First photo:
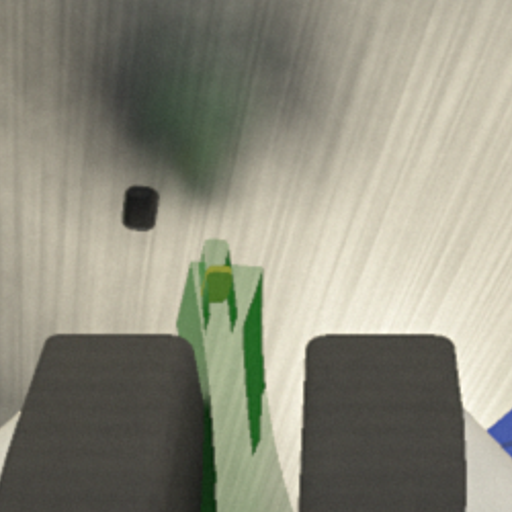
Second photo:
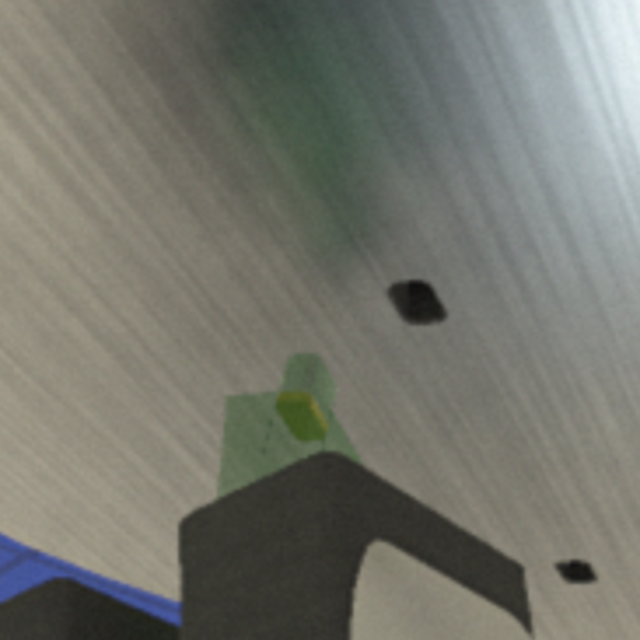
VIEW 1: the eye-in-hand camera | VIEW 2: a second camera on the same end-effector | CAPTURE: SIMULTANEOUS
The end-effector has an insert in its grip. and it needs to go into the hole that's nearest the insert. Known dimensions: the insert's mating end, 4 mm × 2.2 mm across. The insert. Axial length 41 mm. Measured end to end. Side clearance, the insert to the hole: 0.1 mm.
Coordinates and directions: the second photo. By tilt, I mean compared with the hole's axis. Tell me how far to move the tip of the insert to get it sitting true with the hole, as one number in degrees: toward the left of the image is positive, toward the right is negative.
5°

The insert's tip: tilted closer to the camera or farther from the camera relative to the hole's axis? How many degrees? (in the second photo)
7° farther

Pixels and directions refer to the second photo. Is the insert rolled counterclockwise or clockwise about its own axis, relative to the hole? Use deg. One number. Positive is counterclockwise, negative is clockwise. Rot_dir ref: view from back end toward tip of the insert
0

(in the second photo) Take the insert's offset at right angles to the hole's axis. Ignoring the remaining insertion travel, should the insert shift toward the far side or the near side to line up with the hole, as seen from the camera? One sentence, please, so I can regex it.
It should shift toward the near side.

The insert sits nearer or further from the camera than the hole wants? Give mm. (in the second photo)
Further, 2 mm.

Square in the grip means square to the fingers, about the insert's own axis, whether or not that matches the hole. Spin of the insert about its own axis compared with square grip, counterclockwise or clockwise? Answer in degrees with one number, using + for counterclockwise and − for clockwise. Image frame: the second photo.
-18
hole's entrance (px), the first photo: [140, 209]
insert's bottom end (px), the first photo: [213, 254]
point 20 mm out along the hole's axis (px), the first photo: [144, 383]
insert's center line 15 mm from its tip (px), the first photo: [229, 403]
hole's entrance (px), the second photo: [417, 303]
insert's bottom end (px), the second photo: [312, 373]
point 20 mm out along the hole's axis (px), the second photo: [392, 612]
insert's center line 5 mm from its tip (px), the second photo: [296, 439]
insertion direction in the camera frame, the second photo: [0.15, -0.90, 0.41]
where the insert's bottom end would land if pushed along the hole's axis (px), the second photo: [319, 313]
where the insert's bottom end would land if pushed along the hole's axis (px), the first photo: [210, 223]
